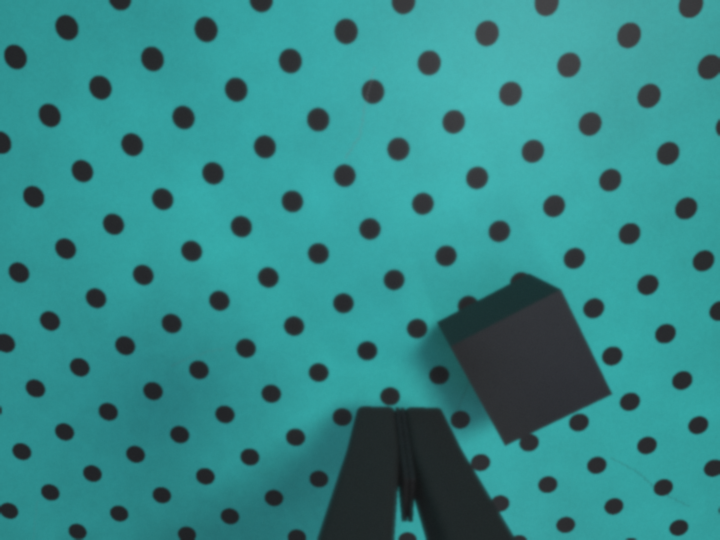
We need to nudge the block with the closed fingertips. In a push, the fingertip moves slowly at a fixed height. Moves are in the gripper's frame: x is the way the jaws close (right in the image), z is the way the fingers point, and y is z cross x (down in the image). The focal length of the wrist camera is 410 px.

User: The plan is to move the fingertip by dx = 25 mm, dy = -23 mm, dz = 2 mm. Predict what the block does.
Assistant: It slides, and turns clockwise by about 30° (seen from above).
